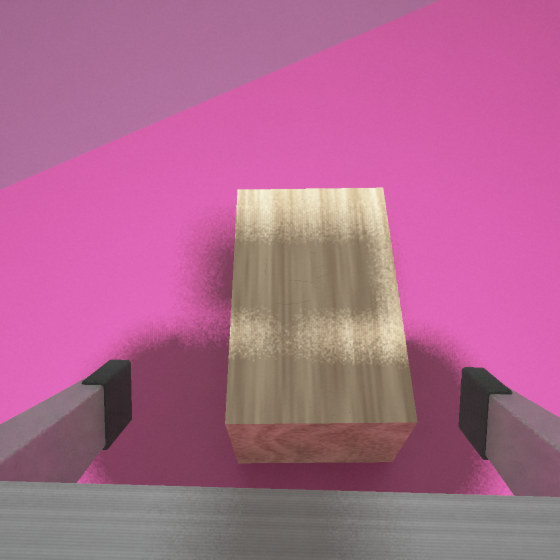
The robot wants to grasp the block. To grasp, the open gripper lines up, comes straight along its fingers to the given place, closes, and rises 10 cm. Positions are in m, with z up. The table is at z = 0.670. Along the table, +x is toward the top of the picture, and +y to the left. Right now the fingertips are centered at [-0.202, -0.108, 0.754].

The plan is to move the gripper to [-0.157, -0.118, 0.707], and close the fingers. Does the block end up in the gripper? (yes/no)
yes
